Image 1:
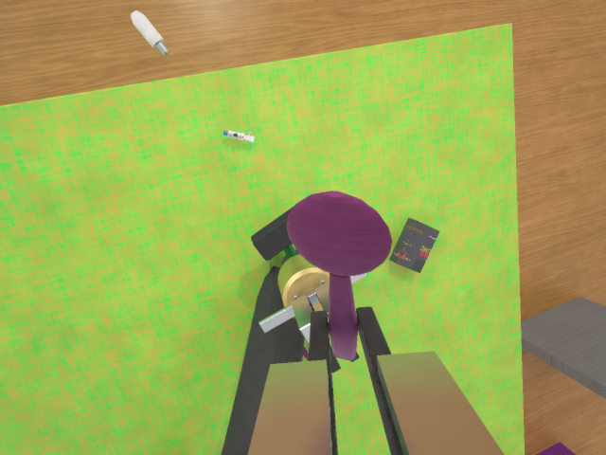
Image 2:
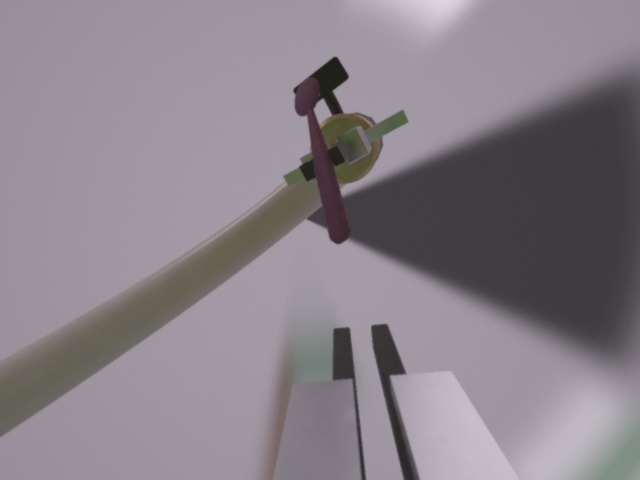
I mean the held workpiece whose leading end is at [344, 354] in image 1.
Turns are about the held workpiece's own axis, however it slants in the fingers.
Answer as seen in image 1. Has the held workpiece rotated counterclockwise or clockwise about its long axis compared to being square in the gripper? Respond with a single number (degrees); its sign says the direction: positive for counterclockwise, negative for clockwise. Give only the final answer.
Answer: -15.9

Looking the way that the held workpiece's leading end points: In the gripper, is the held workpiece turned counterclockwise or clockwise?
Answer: clockwise

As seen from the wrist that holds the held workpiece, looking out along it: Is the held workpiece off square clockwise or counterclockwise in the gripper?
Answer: clockwise

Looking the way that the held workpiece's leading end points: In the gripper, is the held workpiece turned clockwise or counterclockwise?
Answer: clockwise

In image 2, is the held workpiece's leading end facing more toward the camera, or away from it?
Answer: toward
